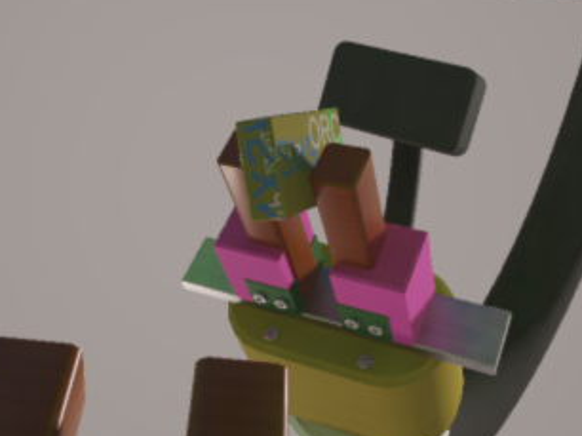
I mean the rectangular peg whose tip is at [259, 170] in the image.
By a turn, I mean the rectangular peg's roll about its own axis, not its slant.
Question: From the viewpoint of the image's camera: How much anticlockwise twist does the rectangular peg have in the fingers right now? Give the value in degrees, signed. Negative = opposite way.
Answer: 17
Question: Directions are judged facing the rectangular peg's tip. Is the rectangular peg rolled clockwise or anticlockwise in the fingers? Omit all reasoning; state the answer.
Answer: anticlockwise
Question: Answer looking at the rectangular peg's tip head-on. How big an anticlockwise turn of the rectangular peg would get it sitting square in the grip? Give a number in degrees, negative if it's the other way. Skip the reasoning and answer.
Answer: -17
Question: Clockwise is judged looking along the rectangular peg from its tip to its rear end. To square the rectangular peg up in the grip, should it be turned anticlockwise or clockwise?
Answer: clockwise
